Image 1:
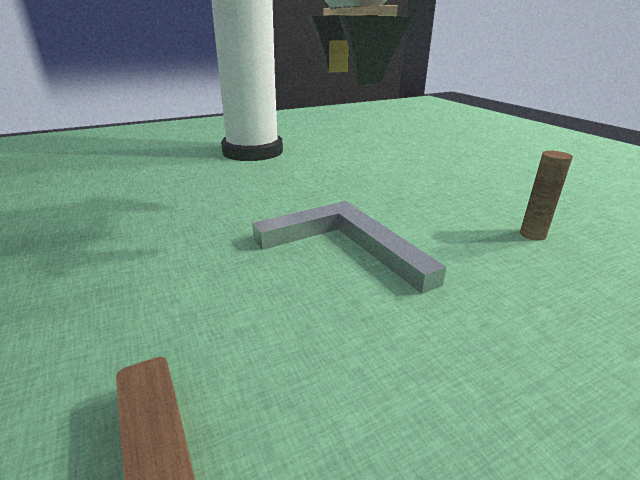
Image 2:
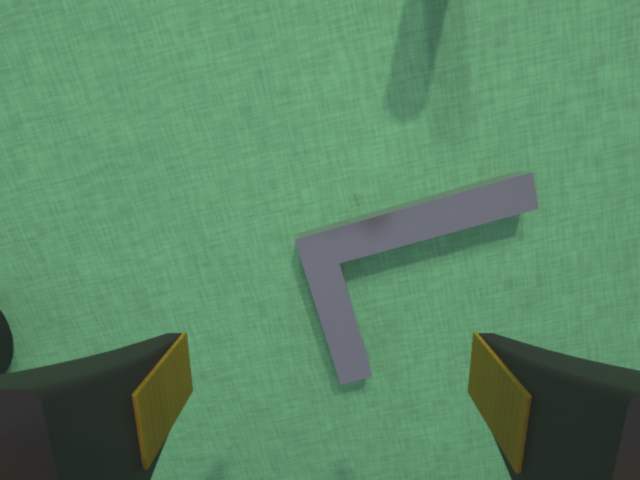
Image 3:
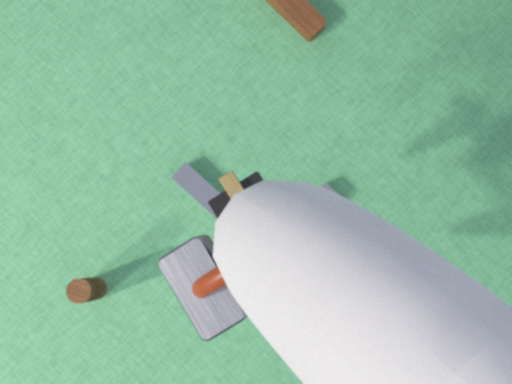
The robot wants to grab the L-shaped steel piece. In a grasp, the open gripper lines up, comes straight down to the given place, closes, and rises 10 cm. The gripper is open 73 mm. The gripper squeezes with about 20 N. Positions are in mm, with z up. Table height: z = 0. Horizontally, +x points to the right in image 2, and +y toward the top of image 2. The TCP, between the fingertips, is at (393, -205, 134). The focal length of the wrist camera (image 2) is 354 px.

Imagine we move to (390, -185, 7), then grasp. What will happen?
A finger hits the L-shaped steel piece on the way in.

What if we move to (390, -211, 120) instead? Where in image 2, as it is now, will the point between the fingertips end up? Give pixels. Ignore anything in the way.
(319, 354)

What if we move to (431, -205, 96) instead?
(432, 303)

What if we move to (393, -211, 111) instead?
(328, 337)

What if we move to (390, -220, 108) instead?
(318, 357)

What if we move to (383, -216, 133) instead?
(290, 392)

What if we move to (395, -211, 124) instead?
(334, 360)

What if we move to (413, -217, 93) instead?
(380, 329)
